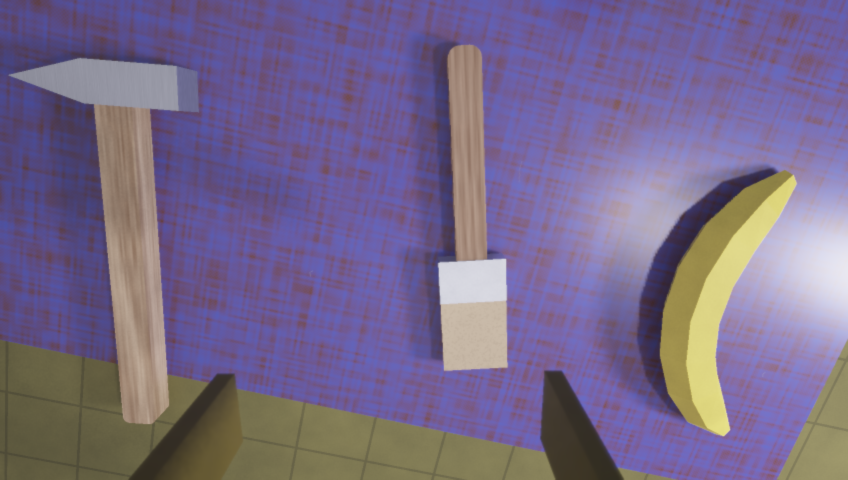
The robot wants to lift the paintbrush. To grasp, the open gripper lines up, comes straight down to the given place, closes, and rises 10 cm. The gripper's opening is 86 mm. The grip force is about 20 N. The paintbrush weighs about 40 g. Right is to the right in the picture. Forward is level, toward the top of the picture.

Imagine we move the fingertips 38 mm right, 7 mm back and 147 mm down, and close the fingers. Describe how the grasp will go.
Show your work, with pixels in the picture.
Open fingertips: (399, 271) and (541, 270)
Their height above the table: 7 mm
Way in: clear.
The fingers overlap it by 6 mm from their tips.
Width at the pads: 39 mm
Once gripped, the pads press on it head-on.
Weight: about 40 g
Center of mass: (470, 247), 13 mm horizontally from the middle of where it's gripped
The pads can hold that.
Answer: It's held firmly, and lifts cleanly.

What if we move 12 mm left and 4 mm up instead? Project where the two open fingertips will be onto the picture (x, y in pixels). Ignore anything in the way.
(192, 413) and (500, 410)

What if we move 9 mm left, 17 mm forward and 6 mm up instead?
(190, 362) and (515, 359)

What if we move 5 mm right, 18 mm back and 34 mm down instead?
(294, 393) and (527, 391)

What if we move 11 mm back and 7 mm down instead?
(252, 423) and (533, 420)

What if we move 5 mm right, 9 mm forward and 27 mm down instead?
(283, 333) and (537, 331)

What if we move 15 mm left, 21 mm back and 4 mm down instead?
(202, 458) and (483, 456)

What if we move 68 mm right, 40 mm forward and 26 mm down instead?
(472, 246) and (741, 244)

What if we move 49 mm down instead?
(289, 330) and (509, 328)
